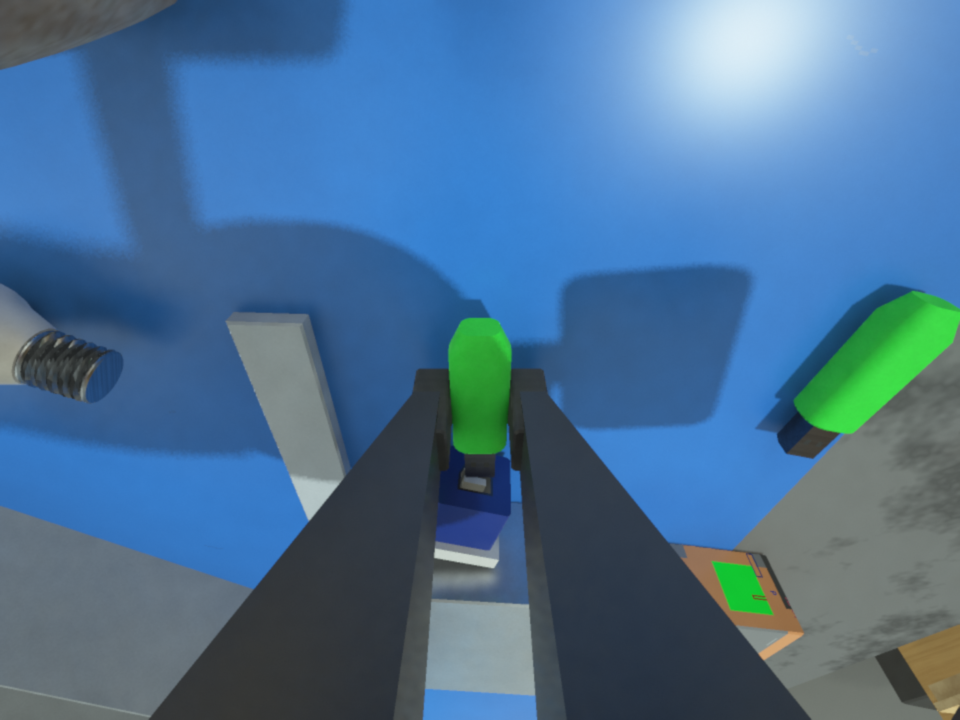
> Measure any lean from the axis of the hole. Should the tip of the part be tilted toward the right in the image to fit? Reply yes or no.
no
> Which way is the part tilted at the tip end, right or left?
Right
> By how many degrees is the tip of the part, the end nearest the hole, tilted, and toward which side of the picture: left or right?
15° to the right
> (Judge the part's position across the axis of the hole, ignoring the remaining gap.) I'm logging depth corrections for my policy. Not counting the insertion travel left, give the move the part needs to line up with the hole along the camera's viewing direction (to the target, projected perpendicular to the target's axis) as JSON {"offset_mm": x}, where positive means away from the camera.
{"offset_mm": -0.8}
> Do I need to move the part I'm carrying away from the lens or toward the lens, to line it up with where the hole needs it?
I need to move it toward the lens.
